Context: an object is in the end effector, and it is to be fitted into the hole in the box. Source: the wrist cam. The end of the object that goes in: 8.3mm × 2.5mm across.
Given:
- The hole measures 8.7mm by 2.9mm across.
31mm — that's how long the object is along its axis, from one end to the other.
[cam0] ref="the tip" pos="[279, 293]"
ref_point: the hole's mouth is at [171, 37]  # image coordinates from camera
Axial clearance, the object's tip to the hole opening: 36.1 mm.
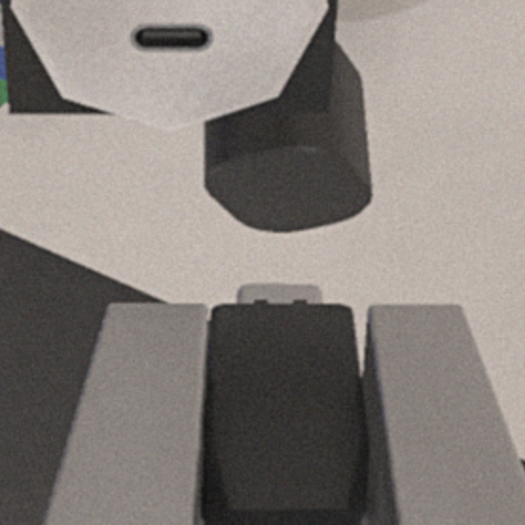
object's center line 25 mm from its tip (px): [285, 482]
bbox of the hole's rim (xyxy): [135, 27, 208, 47]
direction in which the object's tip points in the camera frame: [-0.08, -0.34, 0.94]
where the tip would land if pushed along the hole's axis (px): [261, 76]
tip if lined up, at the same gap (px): [166, 251]
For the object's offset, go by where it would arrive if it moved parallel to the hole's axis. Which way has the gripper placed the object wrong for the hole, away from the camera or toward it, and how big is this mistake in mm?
Away from the camera, 6.2 mm.
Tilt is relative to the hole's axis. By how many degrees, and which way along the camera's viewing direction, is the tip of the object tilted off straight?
10° away from the camera
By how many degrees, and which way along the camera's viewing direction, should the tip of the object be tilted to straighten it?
10° toward the camera
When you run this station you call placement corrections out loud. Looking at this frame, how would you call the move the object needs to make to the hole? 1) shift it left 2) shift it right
1
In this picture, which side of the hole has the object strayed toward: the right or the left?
It has strayed toward the right.
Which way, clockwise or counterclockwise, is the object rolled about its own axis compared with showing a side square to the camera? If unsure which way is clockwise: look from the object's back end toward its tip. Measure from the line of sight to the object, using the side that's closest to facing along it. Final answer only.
clockwise
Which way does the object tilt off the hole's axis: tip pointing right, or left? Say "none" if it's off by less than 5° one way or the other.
none
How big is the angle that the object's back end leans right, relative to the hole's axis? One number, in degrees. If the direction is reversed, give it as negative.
-2
